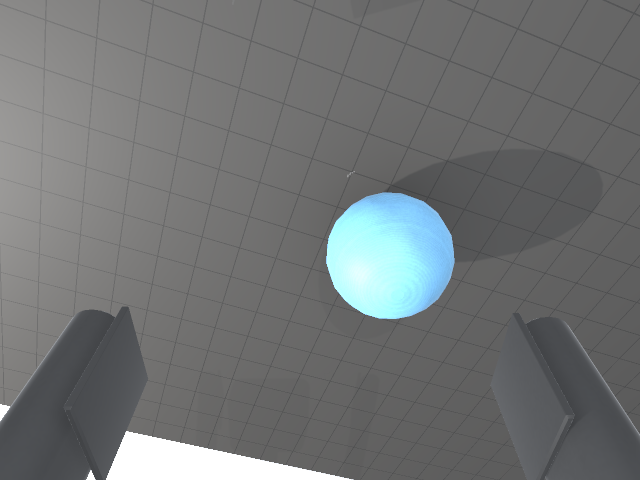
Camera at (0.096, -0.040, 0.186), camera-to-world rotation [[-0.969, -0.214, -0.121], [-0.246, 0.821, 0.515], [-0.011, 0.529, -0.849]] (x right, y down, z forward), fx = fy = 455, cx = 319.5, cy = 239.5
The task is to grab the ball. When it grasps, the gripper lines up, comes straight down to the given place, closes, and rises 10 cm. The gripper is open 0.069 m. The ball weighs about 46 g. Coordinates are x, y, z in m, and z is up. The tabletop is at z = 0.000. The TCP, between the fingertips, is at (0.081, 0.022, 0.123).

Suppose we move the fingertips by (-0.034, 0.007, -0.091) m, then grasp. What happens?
It slips out as the fingers close.

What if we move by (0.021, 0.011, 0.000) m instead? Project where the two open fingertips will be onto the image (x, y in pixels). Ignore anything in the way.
(29, 361) and (378, 367)

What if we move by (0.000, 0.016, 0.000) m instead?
(136, 397) and (465, 403)

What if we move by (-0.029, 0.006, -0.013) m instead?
(286, 346) and (587, 351)

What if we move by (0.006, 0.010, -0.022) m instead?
(143, 300) and (428, 305)
